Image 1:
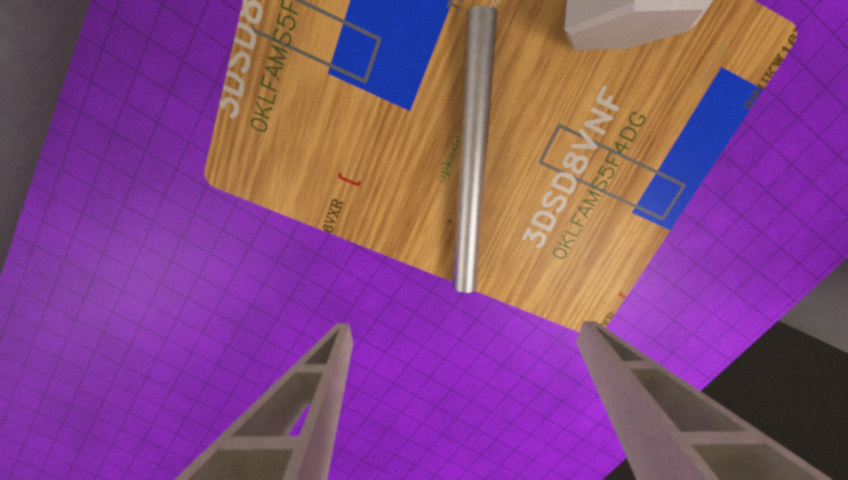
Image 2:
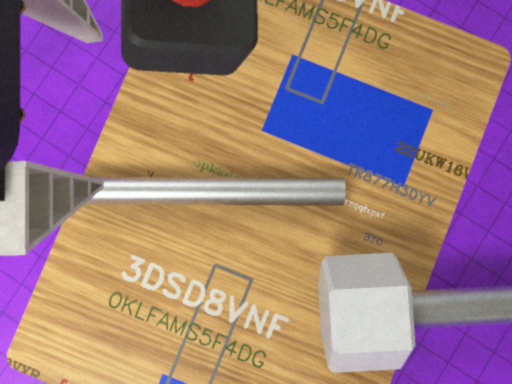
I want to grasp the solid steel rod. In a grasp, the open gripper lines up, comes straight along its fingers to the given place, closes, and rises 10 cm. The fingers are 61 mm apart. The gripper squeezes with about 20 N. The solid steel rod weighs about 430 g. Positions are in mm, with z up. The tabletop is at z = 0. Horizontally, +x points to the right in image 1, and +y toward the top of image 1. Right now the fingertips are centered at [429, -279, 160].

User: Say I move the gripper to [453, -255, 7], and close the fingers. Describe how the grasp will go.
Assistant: It's held firmly, and lifts cleanly.
